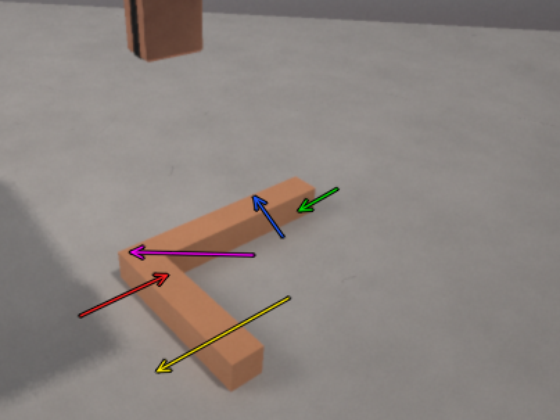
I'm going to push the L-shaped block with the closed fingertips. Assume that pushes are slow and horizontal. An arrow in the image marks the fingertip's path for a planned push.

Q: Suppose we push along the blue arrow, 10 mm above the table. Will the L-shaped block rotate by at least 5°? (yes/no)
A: yes
